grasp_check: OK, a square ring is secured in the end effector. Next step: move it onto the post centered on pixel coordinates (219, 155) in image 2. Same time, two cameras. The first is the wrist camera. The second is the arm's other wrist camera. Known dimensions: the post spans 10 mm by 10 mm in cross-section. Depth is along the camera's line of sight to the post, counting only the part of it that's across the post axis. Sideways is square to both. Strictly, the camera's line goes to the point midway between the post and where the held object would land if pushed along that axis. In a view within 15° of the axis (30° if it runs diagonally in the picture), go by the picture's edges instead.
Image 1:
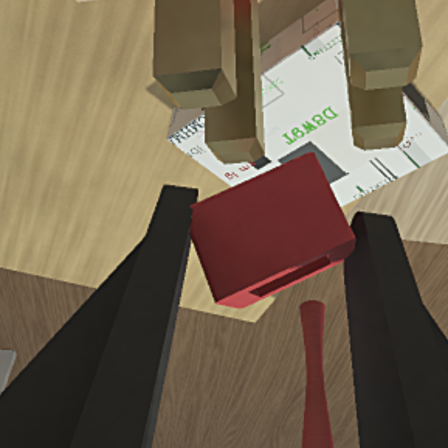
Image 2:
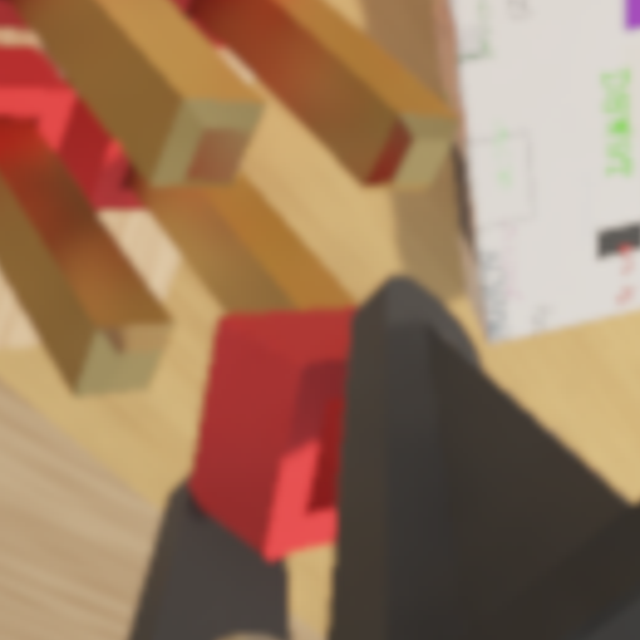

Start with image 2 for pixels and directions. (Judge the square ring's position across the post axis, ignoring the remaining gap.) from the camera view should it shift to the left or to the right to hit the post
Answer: to the right
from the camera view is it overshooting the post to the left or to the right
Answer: to the left
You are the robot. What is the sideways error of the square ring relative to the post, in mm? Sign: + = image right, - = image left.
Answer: -11 mm
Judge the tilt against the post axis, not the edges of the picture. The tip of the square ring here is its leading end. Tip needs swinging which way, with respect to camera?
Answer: Toward the camera.
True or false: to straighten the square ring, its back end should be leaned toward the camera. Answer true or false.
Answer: false
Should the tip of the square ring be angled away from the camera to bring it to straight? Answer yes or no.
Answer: no
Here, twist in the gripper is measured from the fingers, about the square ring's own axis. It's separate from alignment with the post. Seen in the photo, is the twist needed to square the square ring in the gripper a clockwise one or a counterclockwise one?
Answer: It's a clockwise twist.
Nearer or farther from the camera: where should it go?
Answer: nearer
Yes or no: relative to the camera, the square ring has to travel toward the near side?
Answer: Yes
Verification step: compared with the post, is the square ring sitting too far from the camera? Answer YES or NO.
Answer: YES
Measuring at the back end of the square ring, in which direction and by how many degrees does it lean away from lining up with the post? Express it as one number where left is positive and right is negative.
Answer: -16°
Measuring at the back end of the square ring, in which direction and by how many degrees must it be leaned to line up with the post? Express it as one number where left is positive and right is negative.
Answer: +16°
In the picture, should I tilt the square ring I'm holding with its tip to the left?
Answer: No
